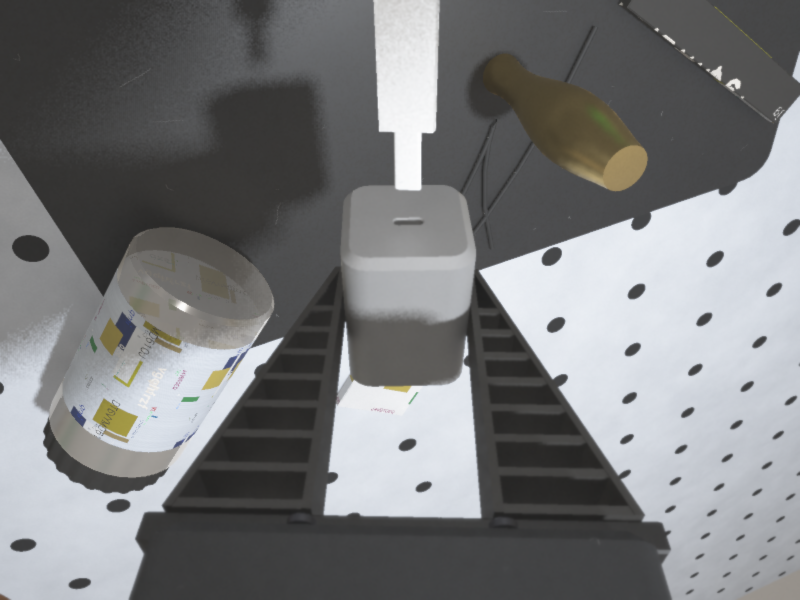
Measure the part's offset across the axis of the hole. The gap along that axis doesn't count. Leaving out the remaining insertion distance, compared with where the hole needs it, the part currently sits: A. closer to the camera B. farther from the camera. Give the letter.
B

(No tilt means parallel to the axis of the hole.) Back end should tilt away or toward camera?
toward
